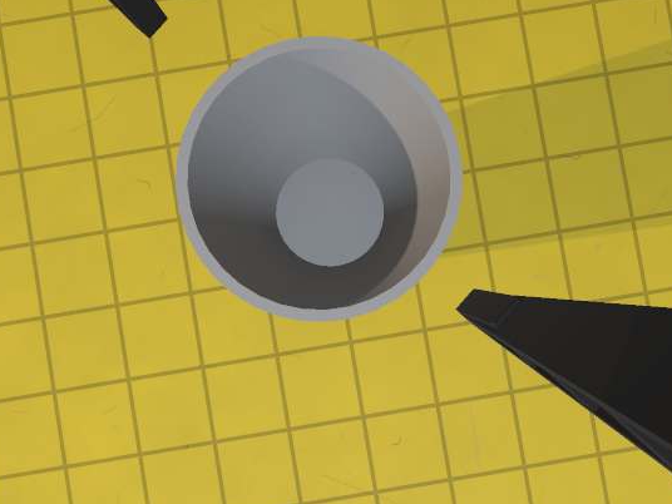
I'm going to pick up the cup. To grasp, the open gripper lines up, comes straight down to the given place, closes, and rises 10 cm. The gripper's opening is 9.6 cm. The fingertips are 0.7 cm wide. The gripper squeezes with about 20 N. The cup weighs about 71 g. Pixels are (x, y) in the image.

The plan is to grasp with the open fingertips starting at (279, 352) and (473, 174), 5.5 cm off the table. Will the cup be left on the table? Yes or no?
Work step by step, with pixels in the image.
Way in: clear.
The fingers overlap it by 3.7 cm from their tips.
They meet a corner or a slope.
That's too steep for friction to hold.
Answer: Yes
